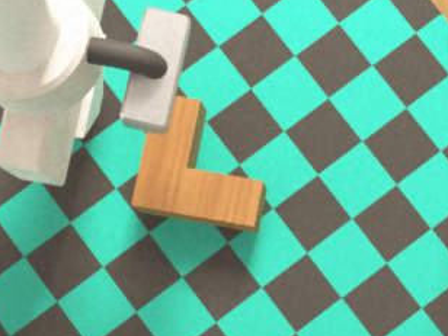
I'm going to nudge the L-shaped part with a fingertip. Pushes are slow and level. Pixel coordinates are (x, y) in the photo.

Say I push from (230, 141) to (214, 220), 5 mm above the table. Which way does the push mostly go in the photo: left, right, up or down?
down

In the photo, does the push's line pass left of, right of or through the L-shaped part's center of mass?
Right of it

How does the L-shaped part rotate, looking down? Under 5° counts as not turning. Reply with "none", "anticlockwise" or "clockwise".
clockwise
